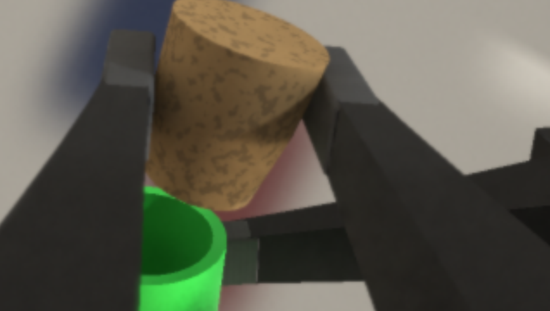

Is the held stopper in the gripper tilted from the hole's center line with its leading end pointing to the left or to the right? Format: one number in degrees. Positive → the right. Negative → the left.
-12.1
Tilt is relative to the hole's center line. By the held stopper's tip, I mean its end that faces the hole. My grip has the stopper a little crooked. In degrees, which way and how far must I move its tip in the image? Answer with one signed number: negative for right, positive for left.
-12.1°
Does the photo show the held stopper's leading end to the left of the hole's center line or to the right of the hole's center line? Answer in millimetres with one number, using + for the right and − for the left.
+10
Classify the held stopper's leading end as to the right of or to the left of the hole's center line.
Right
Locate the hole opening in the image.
[141, 230]
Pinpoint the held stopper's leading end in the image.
[198, 176]
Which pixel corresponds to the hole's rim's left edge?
[69, 223]
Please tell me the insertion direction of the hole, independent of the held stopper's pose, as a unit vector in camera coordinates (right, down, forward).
[-0.10, 0.93, 0.36]
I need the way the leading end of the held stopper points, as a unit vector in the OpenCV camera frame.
[-0.30, 0.89, 0.35]
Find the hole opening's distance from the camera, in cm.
15.1 cm
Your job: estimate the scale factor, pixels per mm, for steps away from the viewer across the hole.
3.0
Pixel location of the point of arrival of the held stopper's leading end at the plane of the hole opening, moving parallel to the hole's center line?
[191, 233]
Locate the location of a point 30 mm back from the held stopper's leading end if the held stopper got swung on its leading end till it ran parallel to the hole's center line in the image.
[215, 26]
